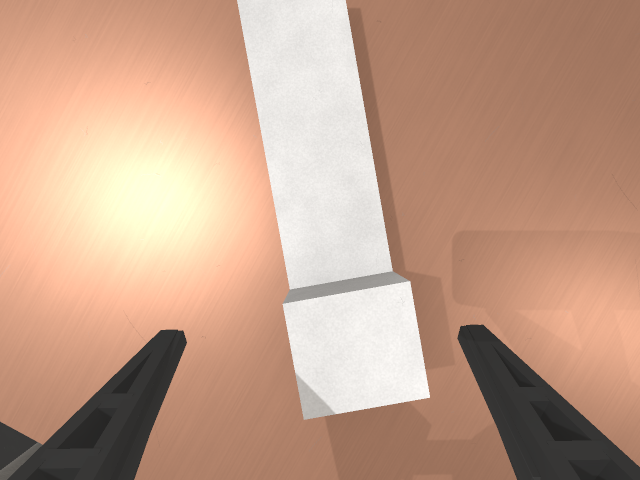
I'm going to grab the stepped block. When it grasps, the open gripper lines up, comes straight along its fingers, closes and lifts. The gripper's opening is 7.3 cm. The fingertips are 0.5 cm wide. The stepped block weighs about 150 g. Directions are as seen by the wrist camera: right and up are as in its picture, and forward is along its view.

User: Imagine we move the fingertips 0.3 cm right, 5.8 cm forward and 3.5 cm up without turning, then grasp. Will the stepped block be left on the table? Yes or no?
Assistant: No
